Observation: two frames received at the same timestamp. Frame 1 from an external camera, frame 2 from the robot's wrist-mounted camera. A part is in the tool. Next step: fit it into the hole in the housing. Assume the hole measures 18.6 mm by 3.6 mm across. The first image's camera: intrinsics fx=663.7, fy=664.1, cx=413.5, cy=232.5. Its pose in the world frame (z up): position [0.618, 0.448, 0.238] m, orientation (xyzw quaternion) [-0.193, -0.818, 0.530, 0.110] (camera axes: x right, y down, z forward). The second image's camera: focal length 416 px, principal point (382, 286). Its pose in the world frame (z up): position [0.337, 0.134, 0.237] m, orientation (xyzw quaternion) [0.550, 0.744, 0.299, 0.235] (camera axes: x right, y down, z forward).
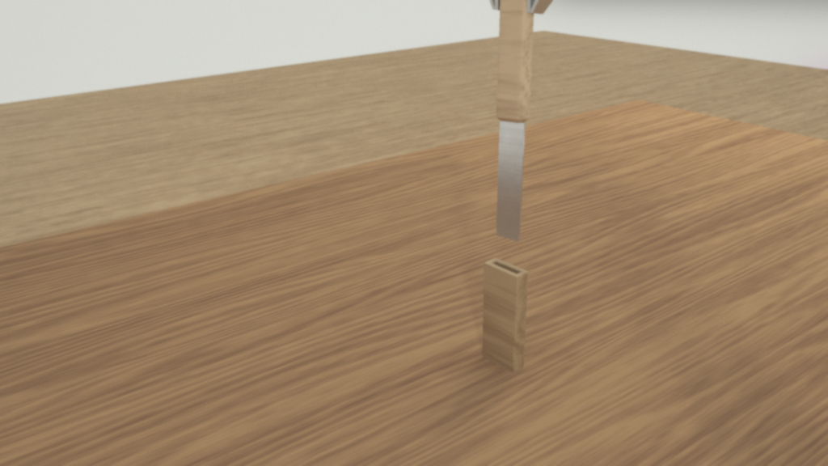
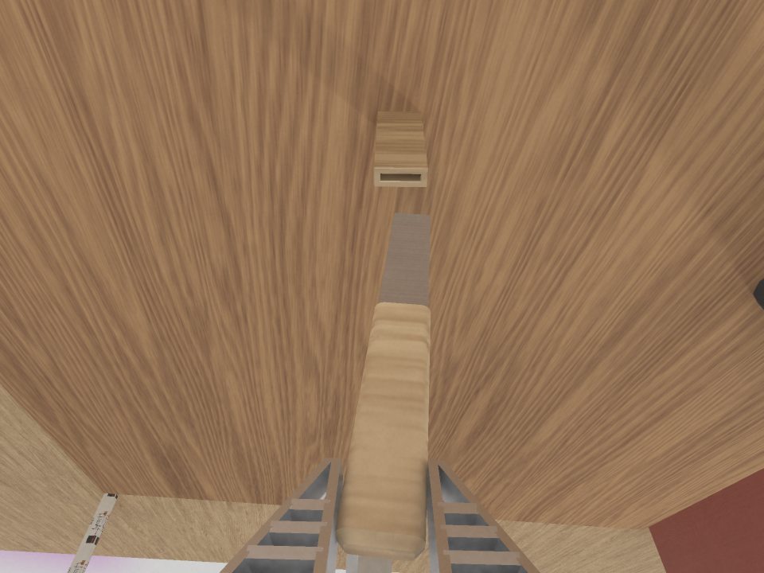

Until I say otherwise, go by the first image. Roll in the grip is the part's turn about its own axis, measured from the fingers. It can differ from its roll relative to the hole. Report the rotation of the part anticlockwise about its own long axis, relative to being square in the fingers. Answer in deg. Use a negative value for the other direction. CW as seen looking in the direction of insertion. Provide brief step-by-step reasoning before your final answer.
Across its tip, its midline runs from (497, 235) to (518, 241)
Square in the fingers, that would run from (497, 235) to (518, 241)
So it's rolled about 0°
Answer: 0
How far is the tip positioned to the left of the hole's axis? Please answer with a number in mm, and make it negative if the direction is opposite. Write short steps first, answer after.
Tip at (507, 238), hole at (505, 266)
Gap along the axis ≈ 21.2 mm
Pushed straight in, it lands at (506, 273)
Its miss has a component of 0.8 px to the right
Scale that way ≈ 1.8 px/mm
Offset = 0.8 / 1.8 = 0.4 mm
Answer: -0.4
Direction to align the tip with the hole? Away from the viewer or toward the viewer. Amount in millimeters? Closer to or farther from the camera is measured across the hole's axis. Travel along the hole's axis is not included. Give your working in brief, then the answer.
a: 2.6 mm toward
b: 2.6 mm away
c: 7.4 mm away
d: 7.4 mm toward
The first image: tip at (507, 238), hole at (505, 266)
The second image: tip at (412, 214), hole at (400, 177)
Let g be the gap along the axis, d the offset away from the first image's camera, and s the offset to the right in the first image
s ≈ 0.4 mm
In the first image it looks 15.5 mm out along the axis: 0.89 g + 0.46 d = 15.5
In the second image it looks 15.5 mm out along the axis: 0.5 g - 0.69 d - 0.52 s = 15.5
Solving: g = 21.2 mm, d = -7.4 mm
Answer: c
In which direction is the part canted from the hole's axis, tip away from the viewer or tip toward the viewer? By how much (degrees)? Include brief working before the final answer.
Tip at (507, 238)
50 mm back along its center line: (511, 146)
If it were straight, that would be at (511, 149)
The difference has a component of 3.9 px away from the viewer
At about 0.58 px/mm, that's 3.9 / 0.58 = 6.7 mm
Its rear end leans asin(6.7 / 50) = 8° that way, so its tip points toward the viewer
Answer: Toward, 8°
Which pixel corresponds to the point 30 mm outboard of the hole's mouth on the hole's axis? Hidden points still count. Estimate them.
(507, 218)
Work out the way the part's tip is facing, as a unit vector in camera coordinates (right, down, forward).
[0.00, 0.96, 0.29]
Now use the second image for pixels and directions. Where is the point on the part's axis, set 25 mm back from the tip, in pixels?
(409, 245)
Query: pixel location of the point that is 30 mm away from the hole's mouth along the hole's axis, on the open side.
(401, 215)
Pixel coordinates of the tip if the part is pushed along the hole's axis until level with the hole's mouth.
(410, 188)
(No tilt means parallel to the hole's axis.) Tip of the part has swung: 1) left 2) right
2
